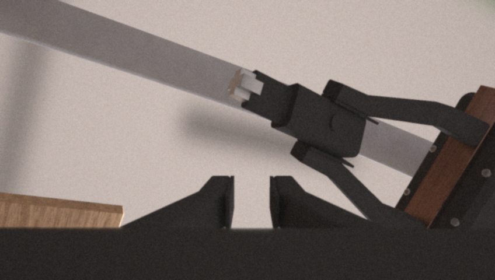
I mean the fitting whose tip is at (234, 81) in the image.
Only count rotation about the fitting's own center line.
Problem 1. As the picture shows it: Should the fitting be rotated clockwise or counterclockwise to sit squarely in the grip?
clockwise
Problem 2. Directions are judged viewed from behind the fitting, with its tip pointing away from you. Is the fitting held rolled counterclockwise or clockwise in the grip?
clockwise
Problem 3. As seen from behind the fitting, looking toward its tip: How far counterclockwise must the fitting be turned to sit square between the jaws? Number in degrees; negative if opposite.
23
